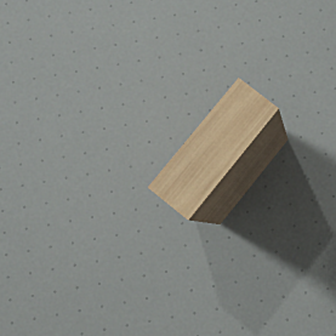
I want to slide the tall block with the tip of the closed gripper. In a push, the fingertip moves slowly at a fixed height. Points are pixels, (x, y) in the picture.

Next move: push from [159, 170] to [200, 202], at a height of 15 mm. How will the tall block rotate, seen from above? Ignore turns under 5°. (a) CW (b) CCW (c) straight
b
